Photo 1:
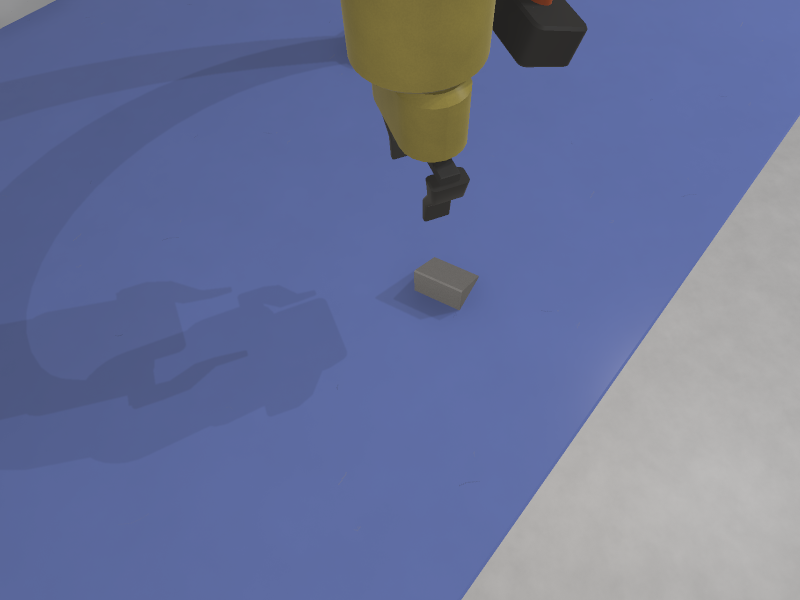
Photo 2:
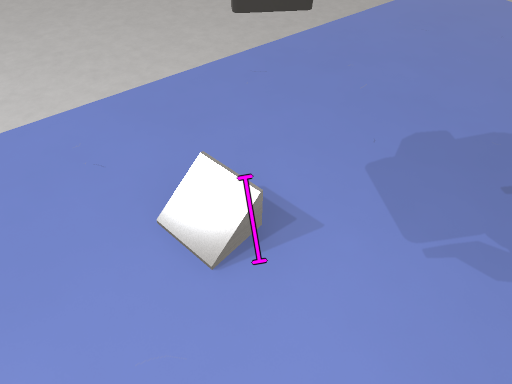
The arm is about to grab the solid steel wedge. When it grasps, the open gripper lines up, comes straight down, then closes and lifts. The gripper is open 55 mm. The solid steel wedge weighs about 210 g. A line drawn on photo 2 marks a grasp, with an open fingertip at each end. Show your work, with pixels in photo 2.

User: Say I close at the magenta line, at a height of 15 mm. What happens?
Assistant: Open fingertips: (245, 177) and (259, 261)
Way in: clear.
The fingers overlap it by 14 mm from their tips.
They only catch its edge, so the first finger pushes it aside.
Answer: A finger catches its edge, and pushes it aside.
